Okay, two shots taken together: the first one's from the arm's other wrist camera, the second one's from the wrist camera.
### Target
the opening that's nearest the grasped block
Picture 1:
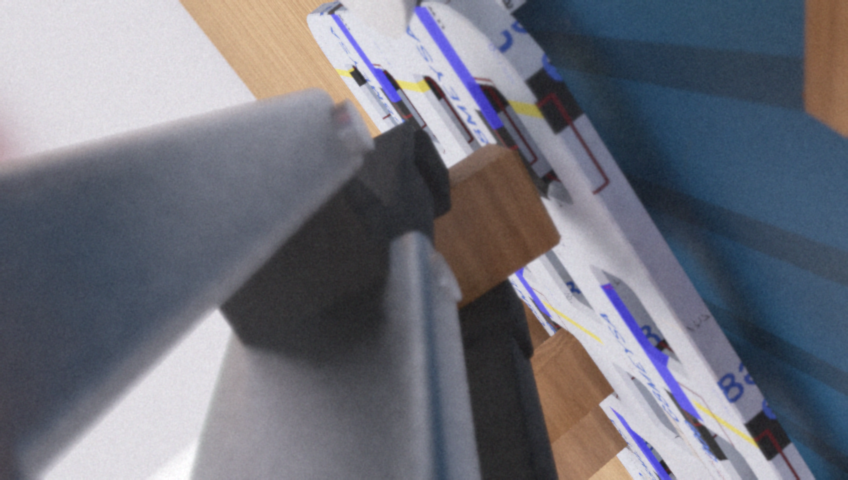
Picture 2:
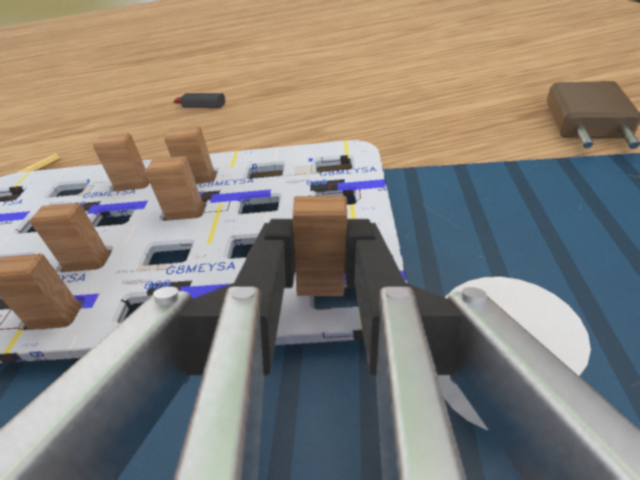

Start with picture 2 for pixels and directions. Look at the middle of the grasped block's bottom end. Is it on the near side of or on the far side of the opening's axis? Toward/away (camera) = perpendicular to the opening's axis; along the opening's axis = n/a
Far side

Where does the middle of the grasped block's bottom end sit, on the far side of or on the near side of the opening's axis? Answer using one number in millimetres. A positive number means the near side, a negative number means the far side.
-1

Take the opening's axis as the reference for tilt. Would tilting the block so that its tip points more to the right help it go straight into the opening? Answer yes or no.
yes

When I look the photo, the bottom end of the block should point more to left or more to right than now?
right

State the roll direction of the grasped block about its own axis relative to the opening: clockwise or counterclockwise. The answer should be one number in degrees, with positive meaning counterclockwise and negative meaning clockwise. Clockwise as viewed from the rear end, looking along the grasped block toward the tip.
0
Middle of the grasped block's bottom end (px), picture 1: (528, 189)
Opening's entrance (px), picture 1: (519, 142)
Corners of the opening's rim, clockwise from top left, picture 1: (469, 87), (500, 92), (571, 200), (536, 186)
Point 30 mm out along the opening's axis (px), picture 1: (348, 279)
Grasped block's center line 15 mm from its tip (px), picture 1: (439, 246)
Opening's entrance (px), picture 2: (339, 292)
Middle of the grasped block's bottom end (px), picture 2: (320, 287)
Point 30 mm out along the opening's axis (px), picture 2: (332, 222)
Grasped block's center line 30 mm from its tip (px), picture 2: (320, 214)
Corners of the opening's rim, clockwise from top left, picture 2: (313, 281), (365, 277), (368, 303), (313, 307)
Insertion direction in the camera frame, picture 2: [0.11, 0.75, 0.65]
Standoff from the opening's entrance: 2 mm
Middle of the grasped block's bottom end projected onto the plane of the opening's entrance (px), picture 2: (320, 292)
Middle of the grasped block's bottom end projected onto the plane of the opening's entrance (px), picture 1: (542, 178)

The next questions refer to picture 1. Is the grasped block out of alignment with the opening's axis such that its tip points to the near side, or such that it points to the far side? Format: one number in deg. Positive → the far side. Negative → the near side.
1
